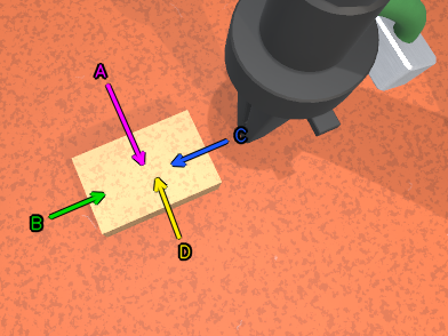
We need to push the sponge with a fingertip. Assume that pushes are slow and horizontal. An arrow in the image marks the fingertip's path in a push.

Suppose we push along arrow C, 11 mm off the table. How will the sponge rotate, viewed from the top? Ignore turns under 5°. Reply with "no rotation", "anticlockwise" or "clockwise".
no rotation
